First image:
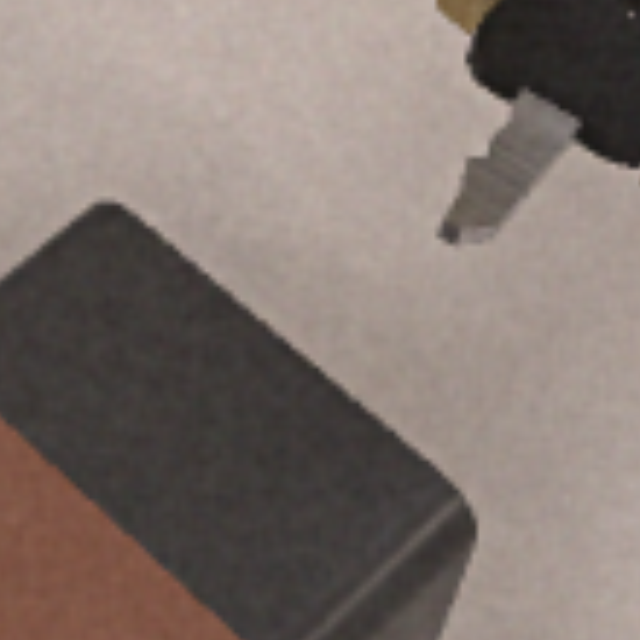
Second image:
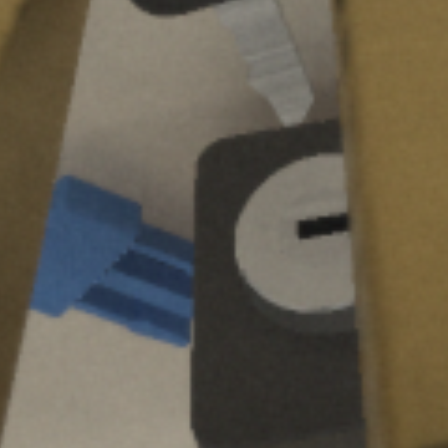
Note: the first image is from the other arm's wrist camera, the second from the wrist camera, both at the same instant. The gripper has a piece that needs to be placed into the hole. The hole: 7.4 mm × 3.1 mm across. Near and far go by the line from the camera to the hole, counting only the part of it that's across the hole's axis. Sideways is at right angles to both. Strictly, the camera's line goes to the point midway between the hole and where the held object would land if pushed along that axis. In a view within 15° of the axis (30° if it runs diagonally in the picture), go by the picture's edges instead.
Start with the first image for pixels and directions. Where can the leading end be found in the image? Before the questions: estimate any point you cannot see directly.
(448, 233)
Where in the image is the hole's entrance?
(267, 414)
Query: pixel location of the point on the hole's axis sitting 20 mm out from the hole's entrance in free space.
(402, 293)
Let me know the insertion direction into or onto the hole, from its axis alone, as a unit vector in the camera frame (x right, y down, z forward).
[-0.72, 0.56, -0.40]
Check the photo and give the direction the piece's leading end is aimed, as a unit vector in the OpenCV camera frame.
[-0.61, 0.59, -0.53]
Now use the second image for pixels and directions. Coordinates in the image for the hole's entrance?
(324, 226)
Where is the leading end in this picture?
(293, 116)
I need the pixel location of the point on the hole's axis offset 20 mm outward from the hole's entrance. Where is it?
(302, 127)
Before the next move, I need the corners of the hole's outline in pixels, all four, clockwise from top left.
(296, 221), (349, 212), (351, 231), (298, 240)
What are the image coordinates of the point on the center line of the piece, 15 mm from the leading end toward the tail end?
(255, 25)
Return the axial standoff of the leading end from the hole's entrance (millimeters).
27 mm
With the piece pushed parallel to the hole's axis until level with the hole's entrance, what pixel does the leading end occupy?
(323, 250)
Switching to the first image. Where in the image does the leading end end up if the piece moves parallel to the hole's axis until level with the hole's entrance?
(268, 393)
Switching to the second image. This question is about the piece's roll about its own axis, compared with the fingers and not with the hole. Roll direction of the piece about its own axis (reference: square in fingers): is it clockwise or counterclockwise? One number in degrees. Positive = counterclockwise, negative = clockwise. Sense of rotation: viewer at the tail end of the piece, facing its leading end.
1
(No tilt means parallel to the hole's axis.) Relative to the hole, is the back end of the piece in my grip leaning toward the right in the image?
No
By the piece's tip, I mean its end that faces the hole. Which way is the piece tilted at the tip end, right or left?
Right
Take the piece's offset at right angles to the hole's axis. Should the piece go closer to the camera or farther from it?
Farther
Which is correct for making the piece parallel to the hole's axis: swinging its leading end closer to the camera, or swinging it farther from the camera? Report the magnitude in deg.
farther, 6°
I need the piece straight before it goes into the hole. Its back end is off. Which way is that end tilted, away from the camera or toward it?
Away from the camera.
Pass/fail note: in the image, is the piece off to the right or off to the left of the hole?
Off to the left
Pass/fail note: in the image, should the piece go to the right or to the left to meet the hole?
To the right
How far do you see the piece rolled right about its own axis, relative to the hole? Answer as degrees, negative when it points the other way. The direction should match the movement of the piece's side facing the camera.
1
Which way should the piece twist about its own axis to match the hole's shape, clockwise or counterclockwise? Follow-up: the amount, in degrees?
clockwise, 1°
